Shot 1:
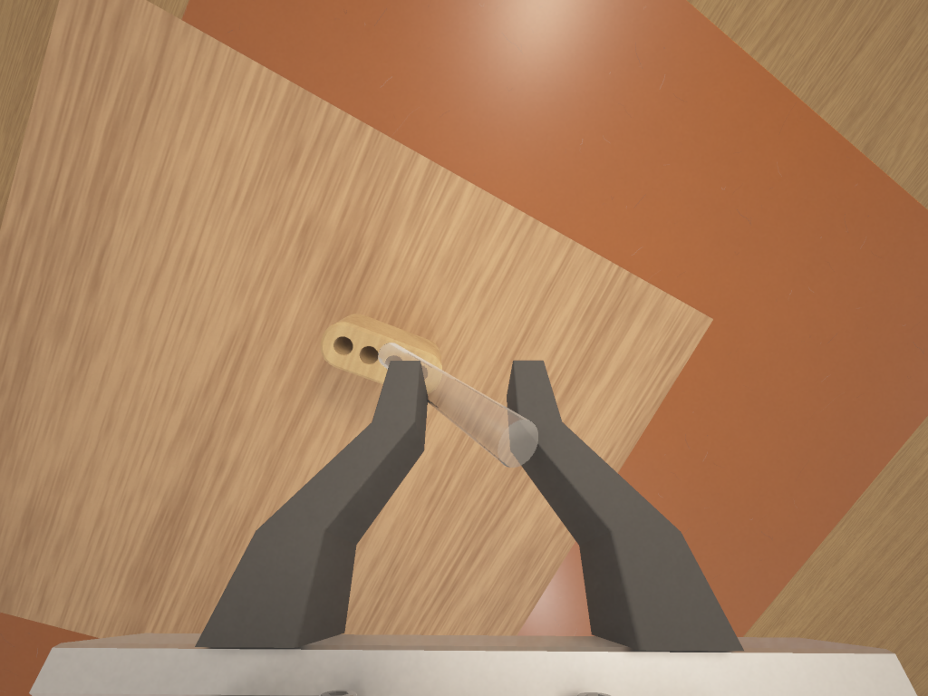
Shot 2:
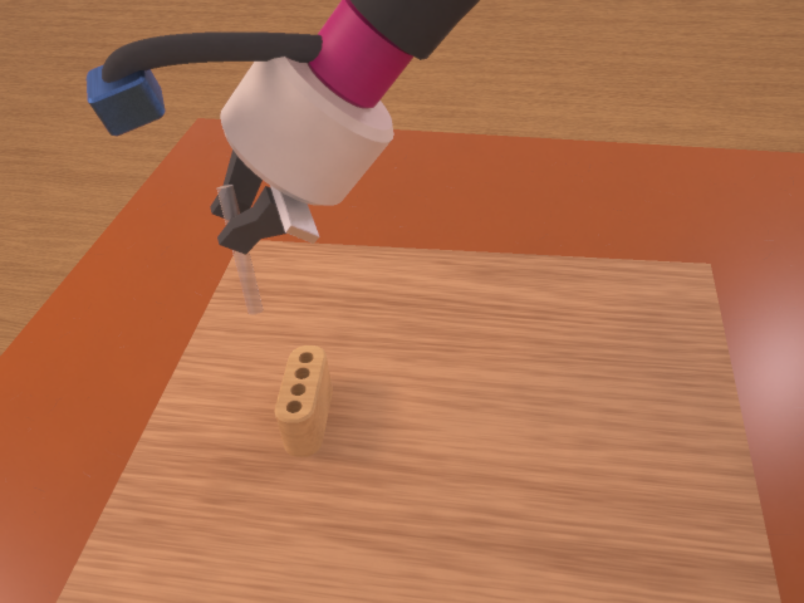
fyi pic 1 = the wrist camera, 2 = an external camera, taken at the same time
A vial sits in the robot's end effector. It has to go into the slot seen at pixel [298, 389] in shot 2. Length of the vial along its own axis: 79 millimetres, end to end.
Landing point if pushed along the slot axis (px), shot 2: (272, 375)
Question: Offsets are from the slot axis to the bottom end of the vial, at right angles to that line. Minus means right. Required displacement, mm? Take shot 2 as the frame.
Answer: -14.1 mm
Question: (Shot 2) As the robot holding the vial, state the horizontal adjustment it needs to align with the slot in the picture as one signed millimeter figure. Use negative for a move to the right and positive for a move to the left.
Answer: -14.1 mm
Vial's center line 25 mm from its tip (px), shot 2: (246, 273)
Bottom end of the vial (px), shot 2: (255, 312)
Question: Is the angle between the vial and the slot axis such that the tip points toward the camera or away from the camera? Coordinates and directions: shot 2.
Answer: Toward
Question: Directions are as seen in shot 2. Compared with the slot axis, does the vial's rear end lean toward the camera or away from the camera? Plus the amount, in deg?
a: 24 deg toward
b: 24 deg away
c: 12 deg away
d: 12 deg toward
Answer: b
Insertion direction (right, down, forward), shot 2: [0.07, 0.74, 0.67]
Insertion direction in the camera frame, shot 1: [-0.09, -0.22, 0.97]
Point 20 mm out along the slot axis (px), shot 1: (361, 365)
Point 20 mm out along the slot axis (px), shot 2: (293, 368)
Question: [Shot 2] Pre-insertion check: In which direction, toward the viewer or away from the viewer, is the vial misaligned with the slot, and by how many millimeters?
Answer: Away from the viewer, 18.3 mm
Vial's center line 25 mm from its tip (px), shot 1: (414, 371)
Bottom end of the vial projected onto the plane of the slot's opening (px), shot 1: (402, 329)
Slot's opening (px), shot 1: (368, 355)
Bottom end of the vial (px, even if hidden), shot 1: (389, 354)
